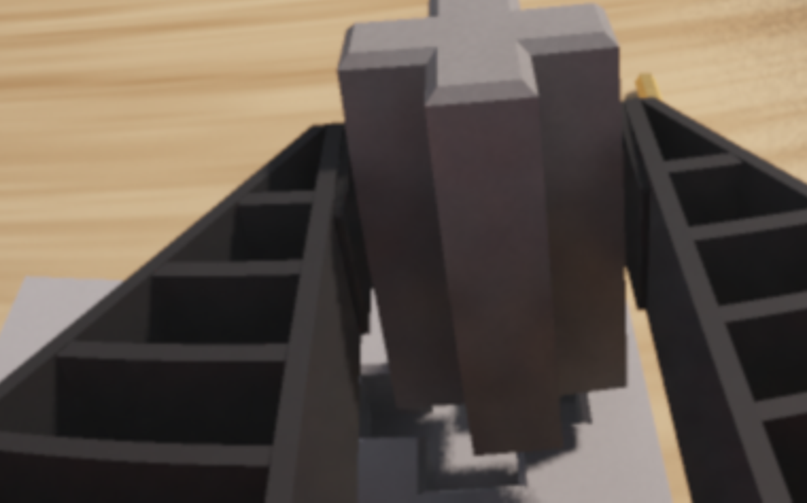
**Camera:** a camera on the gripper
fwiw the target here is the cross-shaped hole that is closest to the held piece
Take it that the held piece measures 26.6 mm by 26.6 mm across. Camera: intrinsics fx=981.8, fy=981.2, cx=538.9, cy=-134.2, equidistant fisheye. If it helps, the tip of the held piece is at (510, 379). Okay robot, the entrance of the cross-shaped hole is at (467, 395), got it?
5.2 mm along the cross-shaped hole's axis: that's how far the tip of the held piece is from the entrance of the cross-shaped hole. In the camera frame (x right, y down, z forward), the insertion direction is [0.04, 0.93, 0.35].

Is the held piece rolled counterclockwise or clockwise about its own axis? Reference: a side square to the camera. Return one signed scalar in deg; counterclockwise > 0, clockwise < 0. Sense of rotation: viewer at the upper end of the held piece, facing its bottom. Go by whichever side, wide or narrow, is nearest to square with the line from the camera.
0
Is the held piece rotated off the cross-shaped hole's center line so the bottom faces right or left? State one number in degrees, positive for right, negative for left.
0
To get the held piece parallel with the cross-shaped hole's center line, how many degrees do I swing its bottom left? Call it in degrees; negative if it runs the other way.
0
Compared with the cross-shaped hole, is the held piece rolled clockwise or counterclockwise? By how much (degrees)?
1° counterclockwise
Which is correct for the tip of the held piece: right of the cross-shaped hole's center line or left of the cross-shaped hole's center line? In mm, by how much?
5.4 mm right
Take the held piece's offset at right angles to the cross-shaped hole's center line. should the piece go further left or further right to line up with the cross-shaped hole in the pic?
further left
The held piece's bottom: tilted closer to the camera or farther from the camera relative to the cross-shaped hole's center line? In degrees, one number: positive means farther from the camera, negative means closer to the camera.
-7
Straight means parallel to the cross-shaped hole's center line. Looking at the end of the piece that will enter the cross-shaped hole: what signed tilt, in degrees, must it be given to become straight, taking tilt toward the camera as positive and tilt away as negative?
-7°
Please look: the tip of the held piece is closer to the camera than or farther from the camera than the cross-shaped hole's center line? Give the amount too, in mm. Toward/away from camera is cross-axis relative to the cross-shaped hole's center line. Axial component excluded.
2.4 mm closer
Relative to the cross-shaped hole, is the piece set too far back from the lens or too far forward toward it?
Too far forward toward the lens, 2.4 mm.
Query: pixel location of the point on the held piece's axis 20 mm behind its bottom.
(496, 250)
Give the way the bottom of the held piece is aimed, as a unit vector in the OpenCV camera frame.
[0.06, 0.97, 0.24]
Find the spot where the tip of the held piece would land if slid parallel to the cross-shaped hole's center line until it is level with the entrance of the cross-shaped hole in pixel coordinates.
(513, 405)
